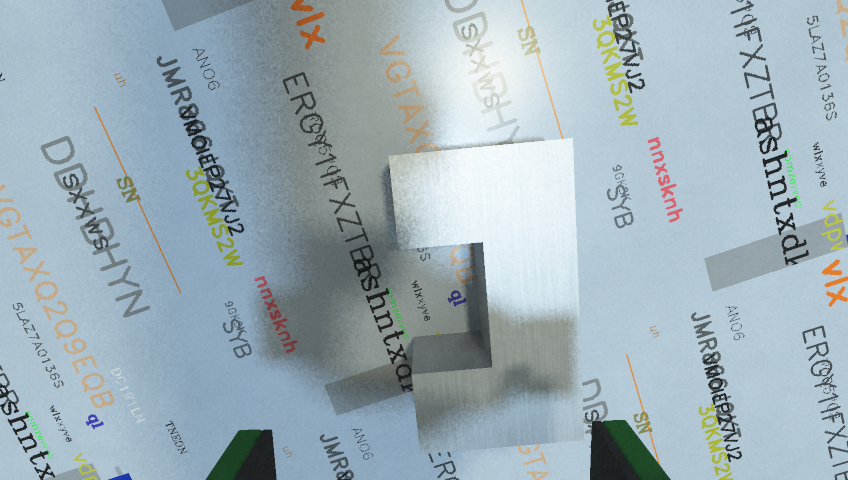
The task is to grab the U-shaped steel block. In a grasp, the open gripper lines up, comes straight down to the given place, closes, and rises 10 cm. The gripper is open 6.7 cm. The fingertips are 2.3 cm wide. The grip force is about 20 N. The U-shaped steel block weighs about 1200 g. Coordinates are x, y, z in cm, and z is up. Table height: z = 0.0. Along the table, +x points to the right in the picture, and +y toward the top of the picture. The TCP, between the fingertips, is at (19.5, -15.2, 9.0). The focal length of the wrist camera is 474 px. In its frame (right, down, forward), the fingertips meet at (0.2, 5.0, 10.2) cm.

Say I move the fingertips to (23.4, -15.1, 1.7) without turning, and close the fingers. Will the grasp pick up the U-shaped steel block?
No

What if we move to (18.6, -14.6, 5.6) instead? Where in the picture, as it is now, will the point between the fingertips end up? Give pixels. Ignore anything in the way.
(396, 374)

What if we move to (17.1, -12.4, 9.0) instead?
(312, 347)

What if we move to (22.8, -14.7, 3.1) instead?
(526, 341)

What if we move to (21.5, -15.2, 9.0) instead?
(525, 472)
